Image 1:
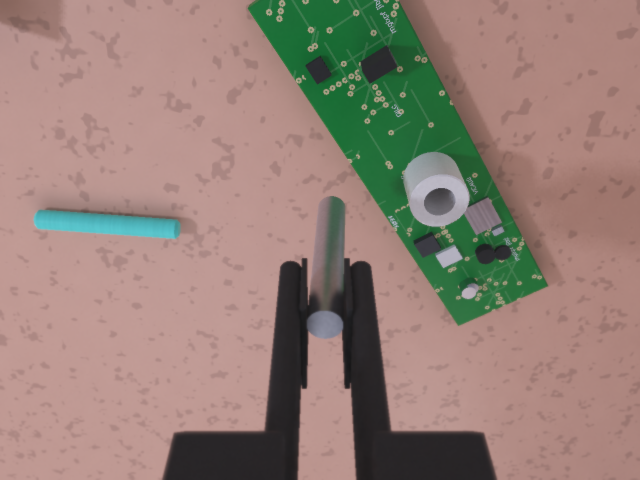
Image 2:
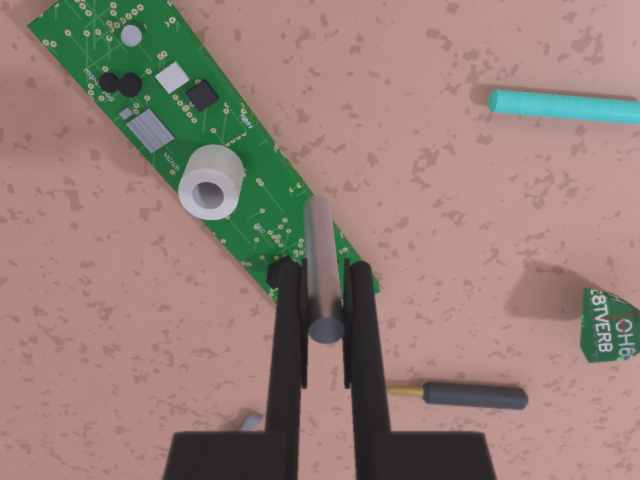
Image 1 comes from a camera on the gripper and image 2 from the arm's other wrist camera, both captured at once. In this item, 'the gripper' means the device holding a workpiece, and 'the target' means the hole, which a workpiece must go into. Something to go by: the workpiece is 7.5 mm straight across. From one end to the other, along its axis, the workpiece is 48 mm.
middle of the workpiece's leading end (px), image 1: [331, 208]
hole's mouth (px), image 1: [439, 201]
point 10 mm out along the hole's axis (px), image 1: [446, 220]
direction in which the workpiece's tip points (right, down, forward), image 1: [0.05, -0.55, 0.84]
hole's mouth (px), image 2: [208, 195]
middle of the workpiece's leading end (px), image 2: [316, 207]
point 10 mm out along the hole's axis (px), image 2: [202, 215]
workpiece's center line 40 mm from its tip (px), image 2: [324, 305]
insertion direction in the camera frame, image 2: [0.00, -0.58, 0.81]
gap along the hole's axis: 4.9 mm
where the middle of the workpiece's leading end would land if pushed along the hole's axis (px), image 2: [317, 198]
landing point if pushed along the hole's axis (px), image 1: [331, 199]
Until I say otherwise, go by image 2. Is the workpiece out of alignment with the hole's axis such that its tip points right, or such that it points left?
left
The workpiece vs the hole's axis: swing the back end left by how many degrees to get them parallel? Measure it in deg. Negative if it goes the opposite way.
3
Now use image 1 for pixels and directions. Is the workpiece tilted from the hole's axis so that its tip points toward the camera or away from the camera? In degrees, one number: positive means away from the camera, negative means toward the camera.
1
